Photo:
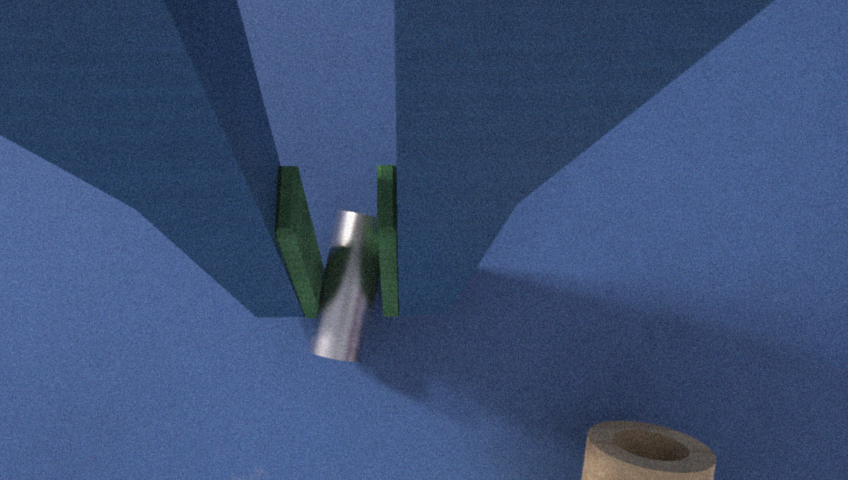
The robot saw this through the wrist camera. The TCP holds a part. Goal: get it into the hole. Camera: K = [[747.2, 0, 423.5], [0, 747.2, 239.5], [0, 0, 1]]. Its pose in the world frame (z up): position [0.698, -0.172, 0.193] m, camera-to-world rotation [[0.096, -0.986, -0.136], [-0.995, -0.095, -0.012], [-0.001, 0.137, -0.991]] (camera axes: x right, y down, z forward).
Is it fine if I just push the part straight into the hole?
No. Swing the part's tail end 5° left and 10° to the near side, pivoting on its tip. Shift the part 43 mm right and 1 mm to the near side. Then push it straight in.

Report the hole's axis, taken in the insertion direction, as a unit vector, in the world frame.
[-1.00, 0.00, 0.00]

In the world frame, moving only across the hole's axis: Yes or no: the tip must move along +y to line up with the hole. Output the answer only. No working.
no

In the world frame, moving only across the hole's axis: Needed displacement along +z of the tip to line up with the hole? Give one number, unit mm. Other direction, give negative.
6
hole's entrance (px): (650, 444)
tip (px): (335, 355)
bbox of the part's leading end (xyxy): [308, 349, 362, 361]
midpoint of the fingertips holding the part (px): (352, 290)
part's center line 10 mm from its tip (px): (350, 284)
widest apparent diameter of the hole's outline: 79 px
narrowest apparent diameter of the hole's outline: 26 px
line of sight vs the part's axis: 82°
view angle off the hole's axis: 70°
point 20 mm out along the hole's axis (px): (671, 296)
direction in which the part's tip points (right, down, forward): [-0.20, 0.98, -0.03]
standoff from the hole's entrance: 6 mm
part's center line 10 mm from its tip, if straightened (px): (341, 284)
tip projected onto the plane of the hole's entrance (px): (332, 397)
